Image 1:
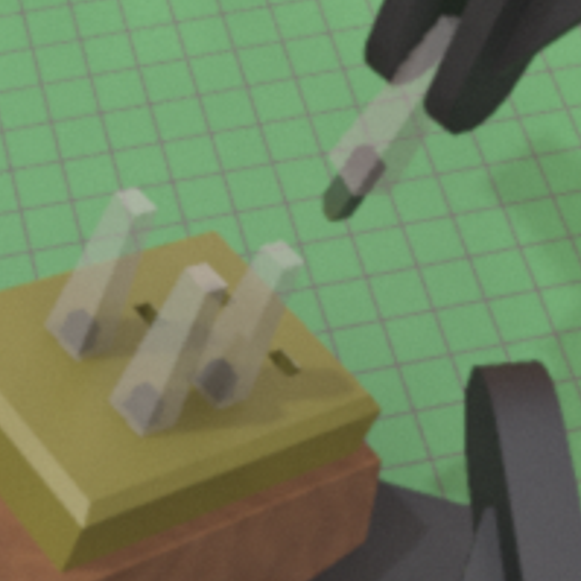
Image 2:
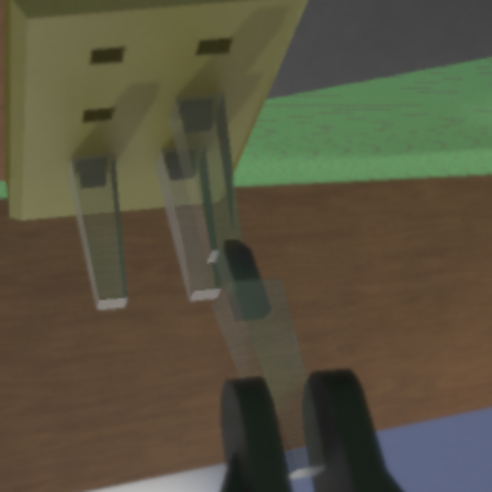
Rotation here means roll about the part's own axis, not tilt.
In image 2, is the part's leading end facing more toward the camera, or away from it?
Away
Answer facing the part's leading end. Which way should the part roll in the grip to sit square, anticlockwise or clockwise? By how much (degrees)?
Clockwise, 16°
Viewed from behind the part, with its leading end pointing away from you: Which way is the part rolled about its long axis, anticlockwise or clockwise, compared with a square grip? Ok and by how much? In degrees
Clockwise, 16°
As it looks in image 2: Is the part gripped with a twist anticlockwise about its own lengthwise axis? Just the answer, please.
No
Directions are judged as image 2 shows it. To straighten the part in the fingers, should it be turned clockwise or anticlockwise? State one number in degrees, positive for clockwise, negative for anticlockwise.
-16
